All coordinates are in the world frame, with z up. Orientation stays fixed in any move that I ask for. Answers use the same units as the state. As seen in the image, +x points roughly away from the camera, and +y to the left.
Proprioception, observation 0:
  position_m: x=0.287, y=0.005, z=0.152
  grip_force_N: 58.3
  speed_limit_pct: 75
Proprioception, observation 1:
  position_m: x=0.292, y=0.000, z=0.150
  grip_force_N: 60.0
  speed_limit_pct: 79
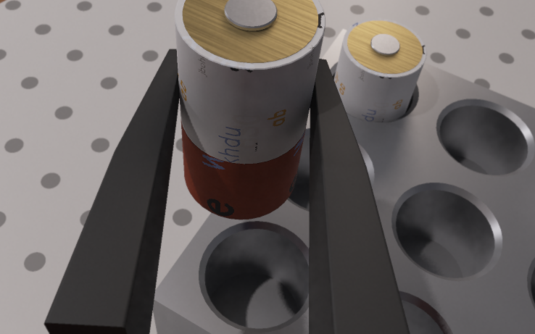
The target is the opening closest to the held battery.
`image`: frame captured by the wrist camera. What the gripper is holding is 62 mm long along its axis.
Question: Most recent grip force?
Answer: 60.0 N
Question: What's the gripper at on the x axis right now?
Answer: 0.292
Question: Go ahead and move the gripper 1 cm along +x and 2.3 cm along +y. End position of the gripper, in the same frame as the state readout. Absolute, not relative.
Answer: x=0.302, y=0.023, z=0.150
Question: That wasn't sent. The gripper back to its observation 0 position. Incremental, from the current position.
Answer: x=-0.005, y=0.005, z=0.002
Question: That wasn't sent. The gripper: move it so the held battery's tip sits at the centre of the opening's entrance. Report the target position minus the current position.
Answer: x=-0.013, y=-0.009, z=-0.039
